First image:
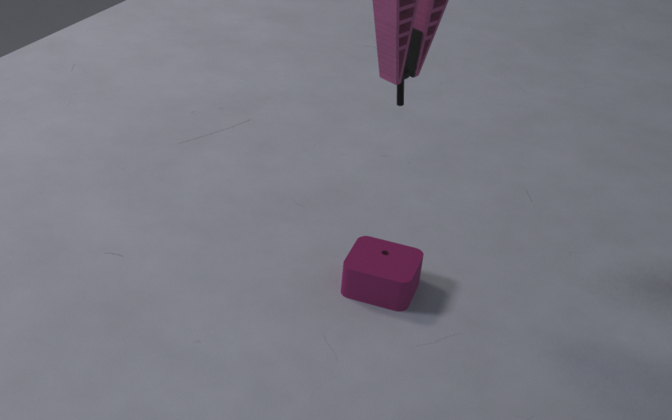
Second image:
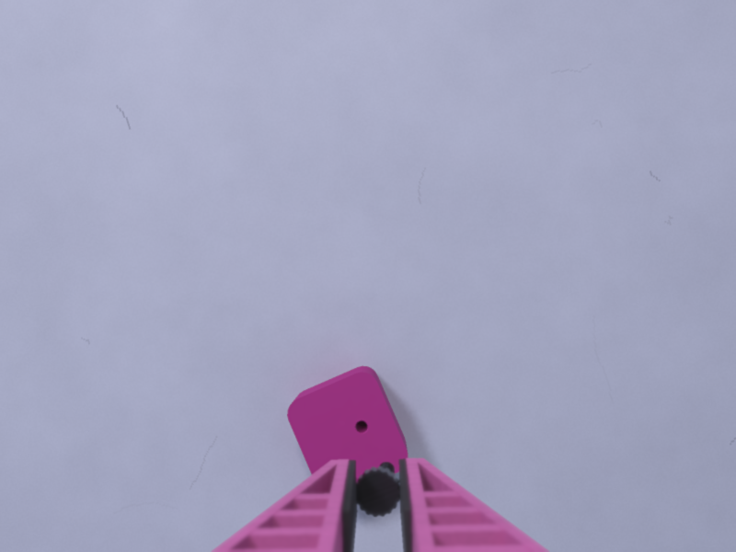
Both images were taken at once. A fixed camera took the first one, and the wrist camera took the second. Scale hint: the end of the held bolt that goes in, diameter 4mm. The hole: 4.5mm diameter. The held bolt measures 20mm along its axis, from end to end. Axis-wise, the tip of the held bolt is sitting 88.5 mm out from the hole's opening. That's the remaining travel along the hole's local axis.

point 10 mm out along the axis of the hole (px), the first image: x=387, y=238
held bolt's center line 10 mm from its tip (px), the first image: x=400, y=87
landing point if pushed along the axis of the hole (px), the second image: x=384, y=403
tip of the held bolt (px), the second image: x=386, y=469
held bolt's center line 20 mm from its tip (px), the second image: x=377, y=493
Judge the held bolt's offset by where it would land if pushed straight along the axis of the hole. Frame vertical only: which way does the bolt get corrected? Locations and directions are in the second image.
Toward the bottom
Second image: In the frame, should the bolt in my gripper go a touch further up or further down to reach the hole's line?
down
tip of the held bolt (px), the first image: x=400, y=104
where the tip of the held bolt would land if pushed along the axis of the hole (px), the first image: x=383, y=240
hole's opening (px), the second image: x=361, y=427
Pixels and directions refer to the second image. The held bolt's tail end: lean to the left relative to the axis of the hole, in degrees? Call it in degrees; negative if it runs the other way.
6
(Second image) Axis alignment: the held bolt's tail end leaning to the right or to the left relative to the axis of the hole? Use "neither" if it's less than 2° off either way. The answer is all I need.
left
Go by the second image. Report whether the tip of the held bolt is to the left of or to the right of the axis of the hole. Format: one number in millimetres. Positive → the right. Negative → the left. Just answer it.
8.8
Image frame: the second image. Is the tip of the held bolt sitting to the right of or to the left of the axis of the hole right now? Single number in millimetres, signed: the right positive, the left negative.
8.8
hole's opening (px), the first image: x=385, y=252
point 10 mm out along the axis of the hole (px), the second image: x=360, y=433
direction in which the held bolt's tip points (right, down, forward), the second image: [0.13, 0.06, 0.99]
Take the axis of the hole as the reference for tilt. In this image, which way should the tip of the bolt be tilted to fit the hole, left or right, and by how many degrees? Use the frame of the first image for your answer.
Left, 6 degrees
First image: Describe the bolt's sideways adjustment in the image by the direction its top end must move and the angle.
Right, 6°
